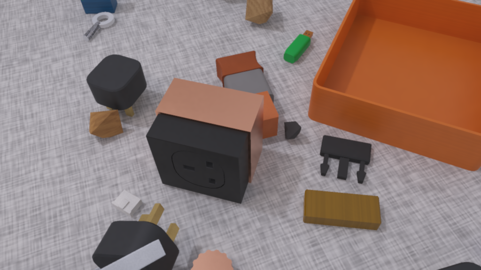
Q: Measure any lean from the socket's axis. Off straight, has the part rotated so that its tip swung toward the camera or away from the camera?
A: Away from the camera

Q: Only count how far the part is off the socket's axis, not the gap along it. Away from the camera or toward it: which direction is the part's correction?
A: Toward the camera.

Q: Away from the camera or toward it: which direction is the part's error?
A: Away from the camera.

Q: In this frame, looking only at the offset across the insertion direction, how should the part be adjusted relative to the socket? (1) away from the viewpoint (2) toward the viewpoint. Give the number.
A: 2

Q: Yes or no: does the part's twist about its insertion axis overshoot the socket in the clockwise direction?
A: No

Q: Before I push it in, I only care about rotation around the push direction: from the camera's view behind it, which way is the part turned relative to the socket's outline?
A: Counterclockwise

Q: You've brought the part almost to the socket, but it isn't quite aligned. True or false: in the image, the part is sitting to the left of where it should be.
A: True

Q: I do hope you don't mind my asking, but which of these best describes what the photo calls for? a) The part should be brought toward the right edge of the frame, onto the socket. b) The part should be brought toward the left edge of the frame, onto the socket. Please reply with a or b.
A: a
